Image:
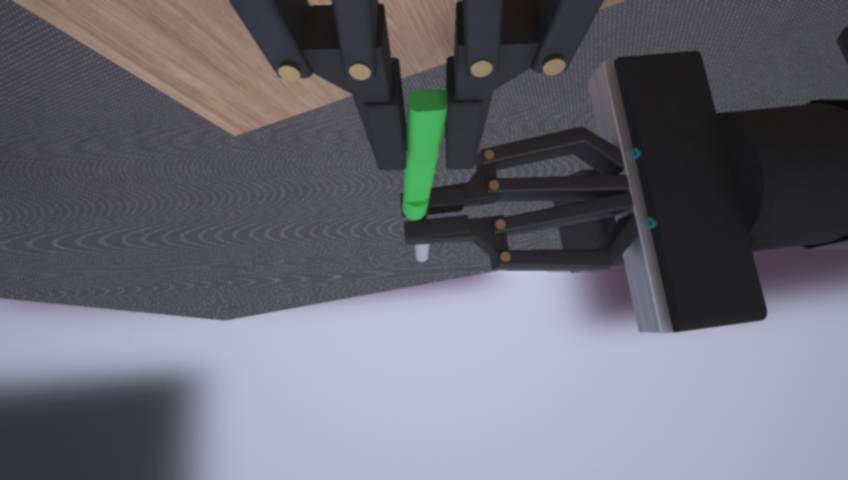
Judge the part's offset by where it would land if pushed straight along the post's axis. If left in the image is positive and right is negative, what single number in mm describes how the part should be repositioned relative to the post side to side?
-3.7 mm

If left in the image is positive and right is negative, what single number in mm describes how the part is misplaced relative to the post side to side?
+3.7 mm

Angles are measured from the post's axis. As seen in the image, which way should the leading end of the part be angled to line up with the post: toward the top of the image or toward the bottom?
top

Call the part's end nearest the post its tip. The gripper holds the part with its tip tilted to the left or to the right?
The tip is tilted to the left.

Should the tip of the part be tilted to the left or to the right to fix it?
The tip should be tilted to the right.

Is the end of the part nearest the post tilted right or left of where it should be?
left
